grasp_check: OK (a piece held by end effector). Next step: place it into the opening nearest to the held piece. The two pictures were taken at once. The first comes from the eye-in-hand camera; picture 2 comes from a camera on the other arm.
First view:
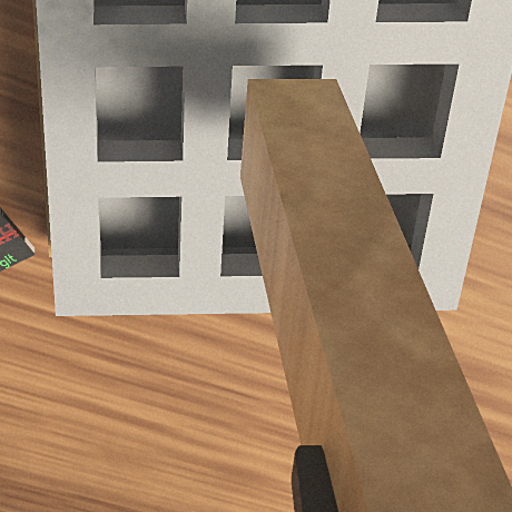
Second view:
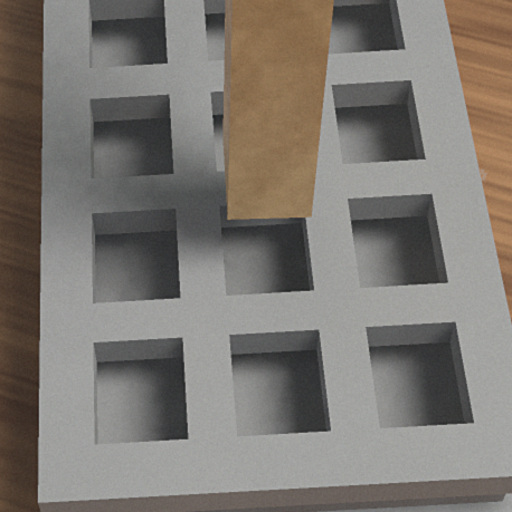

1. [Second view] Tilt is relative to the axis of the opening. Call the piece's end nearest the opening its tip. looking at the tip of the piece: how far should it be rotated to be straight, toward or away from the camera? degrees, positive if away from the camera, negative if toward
+3.9°
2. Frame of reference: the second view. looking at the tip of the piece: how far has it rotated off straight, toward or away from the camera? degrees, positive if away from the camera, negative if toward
-3.9°
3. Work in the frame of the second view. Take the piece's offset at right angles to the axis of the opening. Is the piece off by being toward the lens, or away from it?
Away from the lens, 5 mm.
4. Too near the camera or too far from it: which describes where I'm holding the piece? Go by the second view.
Too far from it.
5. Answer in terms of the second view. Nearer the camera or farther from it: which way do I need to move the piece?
Nearer the camera.
